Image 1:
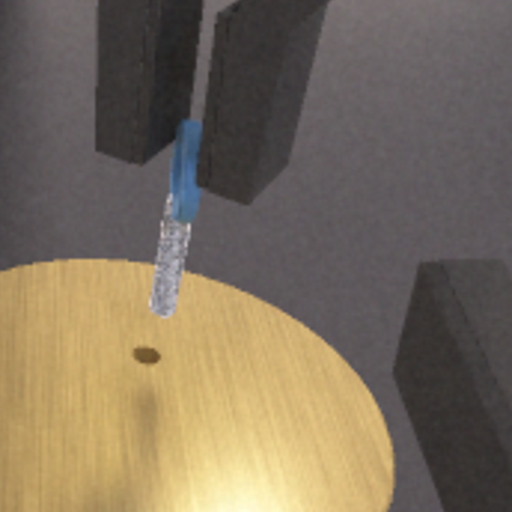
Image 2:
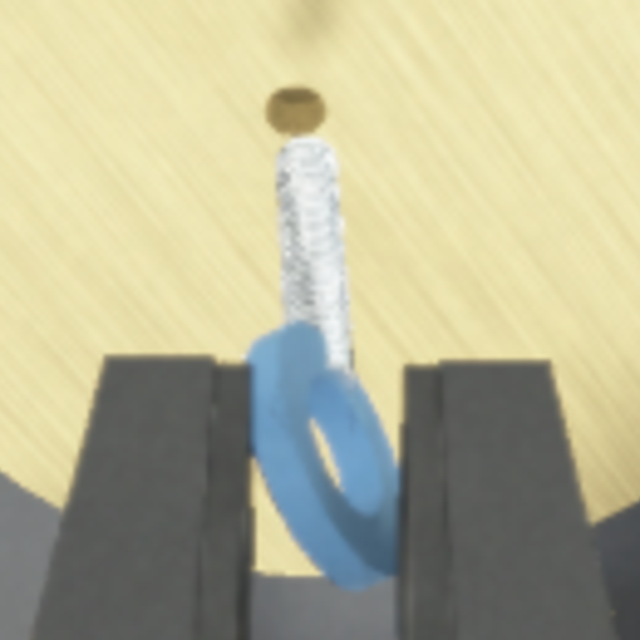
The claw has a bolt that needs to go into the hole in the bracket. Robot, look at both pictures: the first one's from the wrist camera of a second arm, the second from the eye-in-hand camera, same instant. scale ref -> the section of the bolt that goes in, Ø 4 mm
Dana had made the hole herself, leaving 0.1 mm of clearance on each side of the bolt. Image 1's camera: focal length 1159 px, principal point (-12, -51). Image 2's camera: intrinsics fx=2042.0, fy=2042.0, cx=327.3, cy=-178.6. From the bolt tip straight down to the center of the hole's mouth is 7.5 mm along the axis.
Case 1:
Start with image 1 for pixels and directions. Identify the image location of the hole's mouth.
(146, 355)
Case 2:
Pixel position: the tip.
(161, 309)
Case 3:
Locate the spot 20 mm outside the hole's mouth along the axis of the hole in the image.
(161, 237)
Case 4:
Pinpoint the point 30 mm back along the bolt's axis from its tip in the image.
(192, 134)
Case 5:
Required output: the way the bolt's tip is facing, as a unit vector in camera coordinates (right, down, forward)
[-0.08, 0.92, 0.38]
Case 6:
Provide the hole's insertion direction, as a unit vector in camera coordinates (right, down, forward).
[-0.07, 0.95, 0.30]
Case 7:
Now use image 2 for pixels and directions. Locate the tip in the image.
(305, 159)
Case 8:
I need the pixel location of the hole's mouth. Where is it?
(295, 111)
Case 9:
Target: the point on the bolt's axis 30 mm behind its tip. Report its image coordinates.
(332, 544)
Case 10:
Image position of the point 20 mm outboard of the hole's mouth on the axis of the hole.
(288, 311)
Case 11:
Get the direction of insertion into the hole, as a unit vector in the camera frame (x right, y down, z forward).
[0.01, -0.46, 0.89]
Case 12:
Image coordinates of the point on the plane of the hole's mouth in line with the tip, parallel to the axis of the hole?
(307, 91)
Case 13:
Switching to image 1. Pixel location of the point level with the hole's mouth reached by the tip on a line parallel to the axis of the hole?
(156, 352)
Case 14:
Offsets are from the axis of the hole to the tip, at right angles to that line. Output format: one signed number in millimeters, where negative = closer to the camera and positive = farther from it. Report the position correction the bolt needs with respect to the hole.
-1.2
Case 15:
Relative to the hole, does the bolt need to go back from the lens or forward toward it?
Forward toward the lens, 1.2 mm.
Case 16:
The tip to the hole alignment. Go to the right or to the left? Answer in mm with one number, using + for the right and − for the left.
-1.4
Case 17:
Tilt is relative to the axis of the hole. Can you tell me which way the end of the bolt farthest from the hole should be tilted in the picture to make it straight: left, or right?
Left
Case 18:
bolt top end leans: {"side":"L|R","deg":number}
{"side":"R","deg":2.0}
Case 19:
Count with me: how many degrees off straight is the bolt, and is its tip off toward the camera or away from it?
4.9 degrees, away from the camera.
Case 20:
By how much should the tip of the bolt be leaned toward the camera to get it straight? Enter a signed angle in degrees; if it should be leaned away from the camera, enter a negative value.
4.9°
